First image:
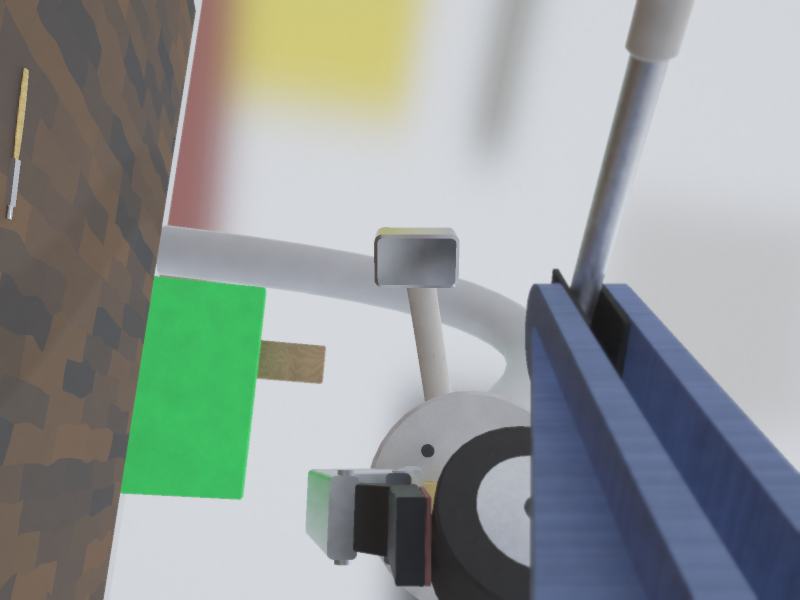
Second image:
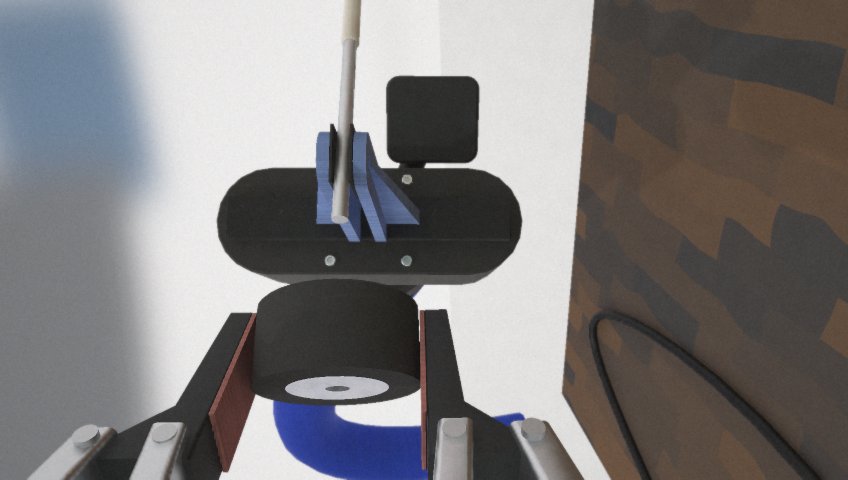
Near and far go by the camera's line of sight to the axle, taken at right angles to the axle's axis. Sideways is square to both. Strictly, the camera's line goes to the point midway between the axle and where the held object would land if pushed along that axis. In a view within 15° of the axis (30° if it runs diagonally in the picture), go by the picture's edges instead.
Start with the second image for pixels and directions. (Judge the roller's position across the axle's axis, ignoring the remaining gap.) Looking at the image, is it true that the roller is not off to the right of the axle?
No

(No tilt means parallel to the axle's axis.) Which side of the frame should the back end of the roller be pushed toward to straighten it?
Left

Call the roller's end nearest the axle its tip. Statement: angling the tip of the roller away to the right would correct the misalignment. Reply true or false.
true

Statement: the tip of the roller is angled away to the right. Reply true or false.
false

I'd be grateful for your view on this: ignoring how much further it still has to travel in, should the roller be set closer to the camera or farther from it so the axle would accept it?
closer
